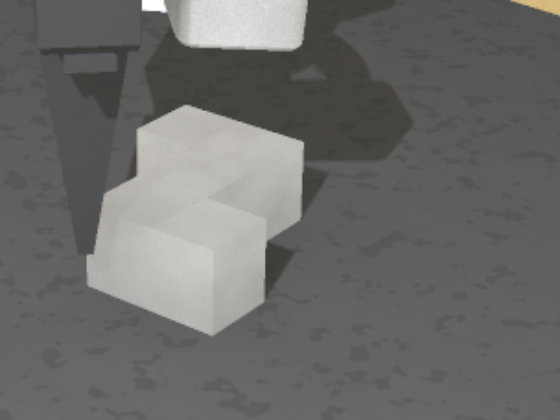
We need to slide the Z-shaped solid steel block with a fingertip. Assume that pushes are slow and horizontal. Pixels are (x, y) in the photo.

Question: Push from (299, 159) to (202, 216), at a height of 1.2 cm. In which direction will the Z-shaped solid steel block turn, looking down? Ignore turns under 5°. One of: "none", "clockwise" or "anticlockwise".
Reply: none

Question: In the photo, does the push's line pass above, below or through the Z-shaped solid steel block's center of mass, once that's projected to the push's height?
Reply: Through it

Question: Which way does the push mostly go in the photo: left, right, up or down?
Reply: left
